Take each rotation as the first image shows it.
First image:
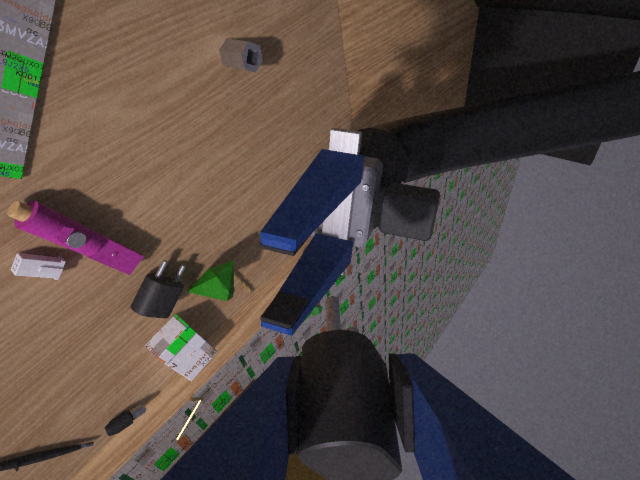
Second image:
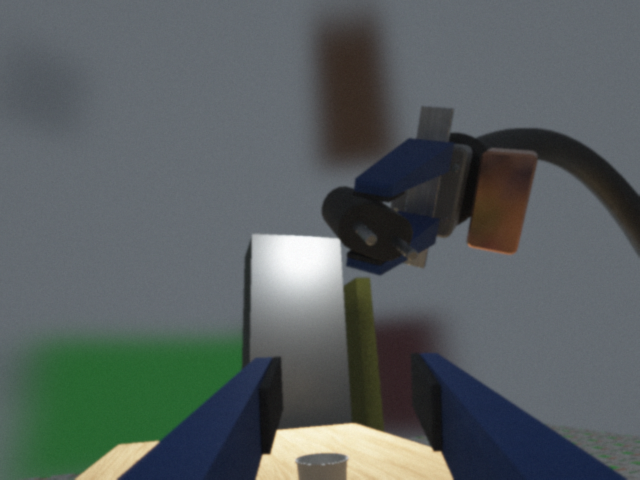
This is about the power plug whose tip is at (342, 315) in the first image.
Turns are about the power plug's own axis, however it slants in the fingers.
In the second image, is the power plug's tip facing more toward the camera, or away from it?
Toward

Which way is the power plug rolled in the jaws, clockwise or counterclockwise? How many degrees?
Counterclockwise, 20.8°

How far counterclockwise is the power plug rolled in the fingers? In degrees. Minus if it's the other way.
+20.8
